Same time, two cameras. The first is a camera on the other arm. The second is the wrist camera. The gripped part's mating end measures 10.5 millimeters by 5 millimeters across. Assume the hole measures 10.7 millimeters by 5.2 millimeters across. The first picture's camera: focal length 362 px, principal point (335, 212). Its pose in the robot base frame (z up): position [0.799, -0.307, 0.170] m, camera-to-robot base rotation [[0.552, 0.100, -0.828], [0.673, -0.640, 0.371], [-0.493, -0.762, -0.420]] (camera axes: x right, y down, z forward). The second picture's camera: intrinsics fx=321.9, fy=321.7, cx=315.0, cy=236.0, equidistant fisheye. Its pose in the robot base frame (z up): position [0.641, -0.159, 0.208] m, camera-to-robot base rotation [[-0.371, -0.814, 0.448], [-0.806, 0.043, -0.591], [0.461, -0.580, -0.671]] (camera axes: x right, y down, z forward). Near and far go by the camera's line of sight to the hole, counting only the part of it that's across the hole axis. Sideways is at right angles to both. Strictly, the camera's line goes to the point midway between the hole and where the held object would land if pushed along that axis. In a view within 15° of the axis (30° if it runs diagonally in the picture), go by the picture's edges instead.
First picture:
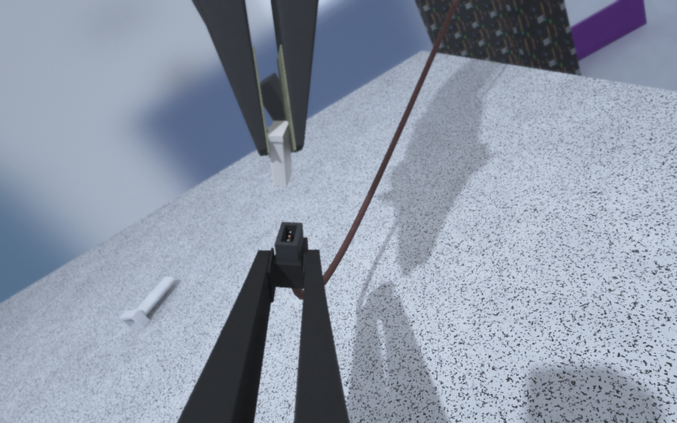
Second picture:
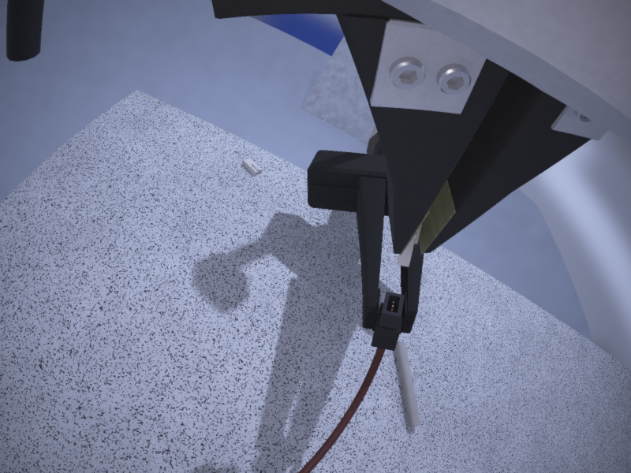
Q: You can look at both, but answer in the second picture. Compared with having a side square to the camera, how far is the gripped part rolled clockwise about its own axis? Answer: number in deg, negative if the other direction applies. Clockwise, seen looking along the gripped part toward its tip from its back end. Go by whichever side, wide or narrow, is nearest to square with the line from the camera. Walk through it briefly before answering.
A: Across its tip, its midline runs from (397, 257) to (409, 259)
Square to the camera, that would run from (397, 257) to (409, 260)
So it's rolled about 2° anticlockwise
Final answer: -2
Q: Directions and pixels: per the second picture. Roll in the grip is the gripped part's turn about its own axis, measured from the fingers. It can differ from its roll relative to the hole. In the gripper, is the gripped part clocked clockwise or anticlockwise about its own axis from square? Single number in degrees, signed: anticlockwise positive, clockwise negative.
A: -19
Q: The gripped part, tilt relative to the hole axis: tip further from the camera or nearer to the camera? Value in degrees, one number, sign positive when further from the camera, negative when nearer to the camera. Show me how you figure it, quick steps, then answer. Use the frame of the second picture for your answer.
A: If it were straight, the gripped part would be seen about 54° from end-on
It's seen about 54° from end-on
Its back end leans 54 - 54 = 0°
Final answer: 0
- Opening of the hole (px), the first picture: (289, 233)
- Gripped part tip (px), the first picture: (283, 178)
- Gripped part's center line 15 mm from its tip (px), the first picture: (279, 141)
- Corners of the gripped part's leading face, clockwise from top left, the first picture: (279, 171), (292, 171), (287, 186), (273, 186)
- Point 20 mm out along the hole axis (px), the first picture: (284, 193)
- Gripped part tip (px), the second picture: (403, 258)
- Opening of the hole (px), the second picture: (393, 303)
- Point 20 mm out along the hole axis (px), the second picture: (401, 270)
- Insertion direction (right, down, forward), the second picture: [-0.01, 0.83, 0.56]
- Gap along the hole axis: 26.3 mm
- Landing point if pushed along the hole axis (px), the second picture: (393, 303)
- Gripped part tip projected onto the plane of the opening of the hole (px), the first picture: (288, 233)
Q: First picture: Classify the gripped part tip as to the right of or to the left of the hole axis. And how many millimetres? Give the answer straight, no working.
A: 0.0 mm
